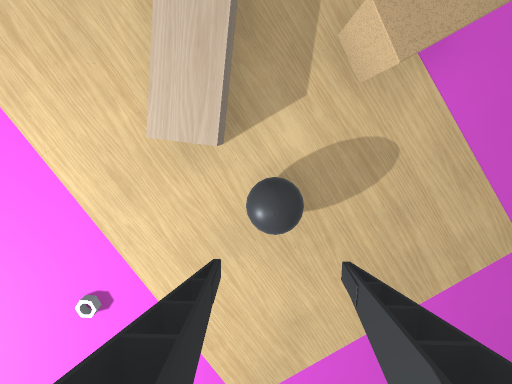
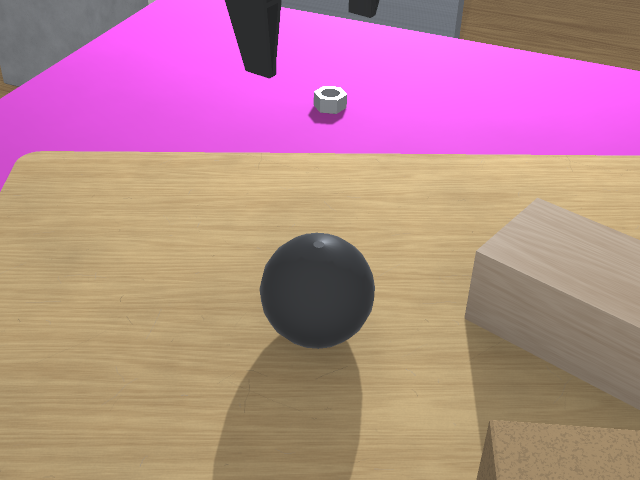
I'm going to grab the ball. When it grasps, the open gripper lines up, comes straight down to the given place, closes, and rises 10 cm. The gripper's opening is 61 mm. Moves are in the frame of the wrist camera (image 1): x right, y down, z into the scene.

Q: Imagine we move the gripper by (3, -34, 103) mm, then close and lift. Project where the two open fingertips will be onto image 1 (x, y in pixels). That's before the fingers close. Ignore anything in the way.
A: (239, 197) and (311, 198)

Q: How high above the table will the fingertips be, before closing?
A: 31 mm

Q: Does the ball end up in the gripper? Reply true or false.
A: true

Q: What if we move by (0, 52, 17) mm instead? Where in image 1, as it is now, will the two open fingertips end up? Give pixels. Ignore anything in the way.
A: (224, 353) and (333, 356)

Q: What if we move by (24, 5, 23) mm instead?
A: (266, 267) and (371, 269)

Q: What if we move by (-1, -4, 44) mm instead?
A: (226, 245) and (320, 247)

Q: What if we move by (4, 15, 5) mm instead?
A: (229, 294) and (346, 297)
